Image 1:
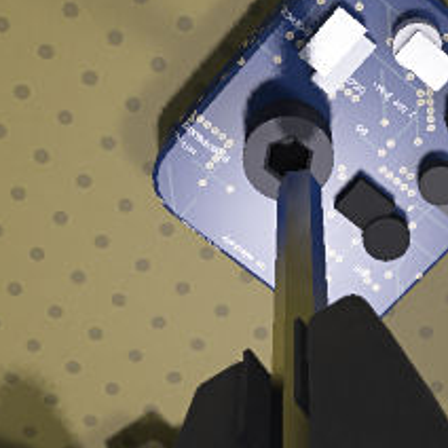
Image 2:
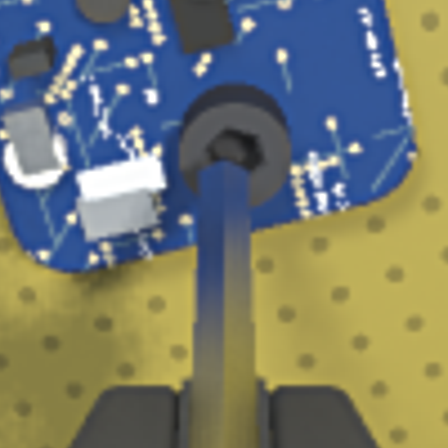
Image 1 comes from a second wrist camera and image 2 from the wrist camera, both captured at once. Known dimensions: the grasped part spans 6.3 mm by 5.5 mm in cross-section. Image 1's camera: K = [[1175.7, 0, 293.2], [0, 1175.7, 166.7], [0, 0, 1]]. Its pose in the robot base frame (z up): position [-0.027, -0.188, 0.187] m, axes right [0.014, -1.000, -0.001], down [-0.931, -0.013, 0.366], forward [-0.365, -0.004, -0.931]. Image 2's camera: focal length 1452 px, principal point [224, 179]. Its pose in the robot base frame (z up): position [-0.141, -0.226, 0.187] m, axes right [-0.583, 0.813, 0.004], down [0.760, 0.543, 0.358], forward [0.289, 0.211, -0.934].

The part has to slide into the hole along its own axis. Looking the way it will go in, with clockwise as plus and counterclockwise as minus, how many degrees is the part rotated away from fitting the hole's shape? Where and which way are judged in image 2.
+15°

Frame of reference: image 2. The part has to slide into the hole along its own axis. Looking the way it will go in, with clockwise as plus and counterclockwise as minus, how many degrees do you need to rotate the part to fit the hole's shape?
-15°

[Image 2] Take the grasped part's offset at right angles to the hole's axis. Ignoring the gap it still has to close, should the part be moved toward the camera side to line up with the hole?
No
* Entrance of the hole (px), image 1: [288, 160]
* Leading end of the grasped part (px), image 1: [299, 187]
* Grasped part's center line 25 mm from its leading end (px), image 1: [300, 263]
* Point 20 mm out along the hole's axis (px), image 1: [287, 212]
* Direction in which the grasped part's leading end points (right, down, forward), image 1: [0.00, -0.36, 0.93]
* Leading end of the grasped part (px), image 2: [223, 182]
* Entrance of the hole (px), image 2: [235, 157]
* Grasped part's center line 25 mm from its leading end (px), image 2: [223, 273]
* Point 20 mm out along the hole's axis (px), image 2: [237, 219]
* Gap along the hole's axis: 11 mm
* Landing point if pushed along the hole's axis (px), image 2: [223, 150]
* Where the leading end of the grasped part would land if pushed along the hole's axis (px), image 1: [299, 159]

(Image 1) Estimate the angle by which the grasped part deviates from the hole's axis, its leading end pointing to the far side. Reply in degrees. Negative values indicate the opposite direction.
0
